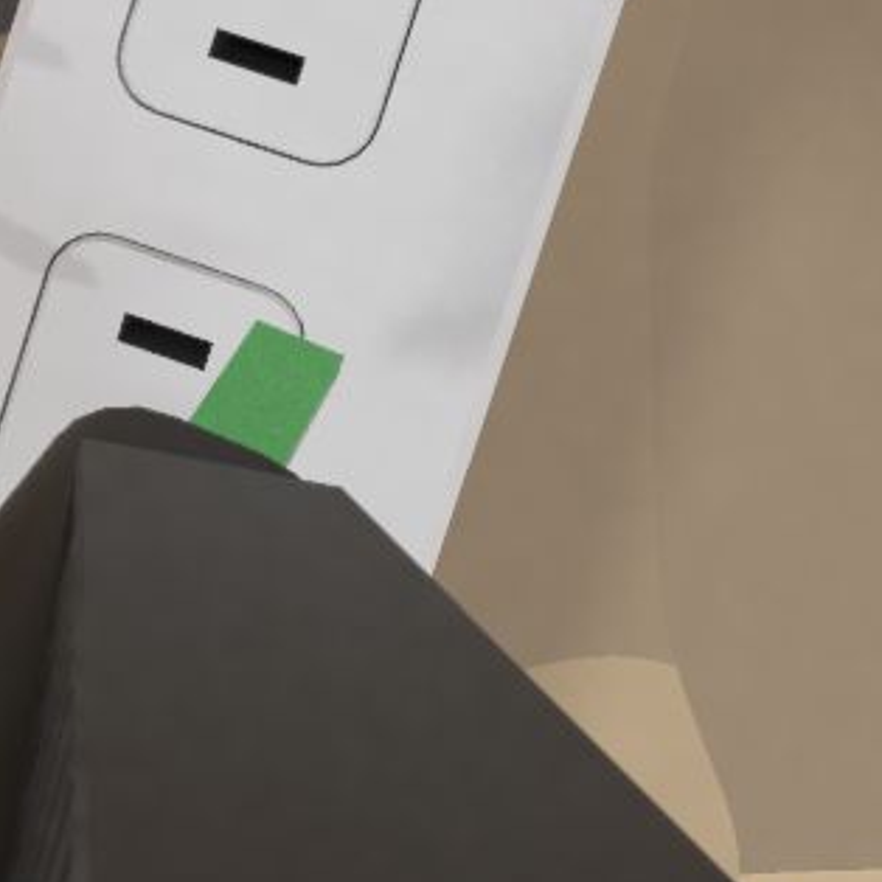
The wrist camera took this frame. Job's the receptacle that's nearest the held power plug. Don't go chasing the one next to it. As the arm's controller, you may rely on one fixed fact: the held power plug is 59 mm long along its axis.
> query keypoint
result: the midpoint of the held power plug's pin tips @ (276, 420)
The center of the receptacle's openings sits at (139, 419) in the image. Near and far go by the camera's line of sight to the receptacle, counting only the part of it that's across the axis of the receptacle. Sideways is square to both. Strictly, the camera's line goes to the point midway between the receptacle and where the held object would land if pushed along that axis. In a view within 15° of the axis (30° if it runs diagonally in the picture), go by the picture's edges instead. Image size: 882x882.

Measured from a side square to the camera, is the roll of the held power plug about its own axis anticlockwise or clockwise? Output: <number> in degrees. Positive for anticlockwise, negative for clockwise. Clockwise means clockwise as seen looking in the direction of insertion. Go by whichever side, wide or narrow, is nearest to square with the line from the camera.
11
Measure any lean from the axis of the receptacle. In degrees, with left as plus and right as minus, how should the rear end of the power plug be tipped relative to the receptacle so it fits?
-7°
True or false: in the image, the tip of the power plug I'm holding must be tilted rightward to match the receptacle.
False
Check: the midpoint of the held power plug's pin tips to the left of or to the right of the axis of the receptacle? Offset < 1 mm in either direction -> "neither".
right
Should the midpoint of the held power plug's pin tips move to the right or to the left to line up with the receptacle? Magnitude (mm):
left, 9 mm
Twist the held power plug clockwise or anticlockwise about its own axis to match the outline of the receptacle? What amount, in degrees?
0 degrees
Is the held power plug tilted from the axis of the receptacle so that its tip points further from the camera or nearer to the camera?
nearer
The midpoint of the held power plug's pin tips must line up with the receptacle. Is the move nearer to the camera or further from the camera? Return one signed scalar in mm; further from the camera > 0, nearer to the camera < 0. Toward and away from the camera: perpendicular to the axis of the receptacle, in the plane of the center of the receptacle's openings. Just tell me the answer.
8
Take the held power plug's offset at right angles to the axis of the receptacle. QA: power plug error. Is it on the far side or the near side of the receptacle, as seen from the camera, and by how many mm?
Near side, 8 mm
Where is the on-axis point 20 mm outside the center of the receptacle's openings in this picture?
(95, 500)
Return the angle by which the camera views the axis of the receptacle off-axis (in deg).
17 degrees
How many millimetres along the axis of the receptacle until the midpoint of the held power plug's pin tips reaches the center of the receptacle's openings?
14 mm
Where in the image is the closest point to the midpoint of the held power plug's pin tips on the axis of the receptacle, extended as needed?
(109, 473)
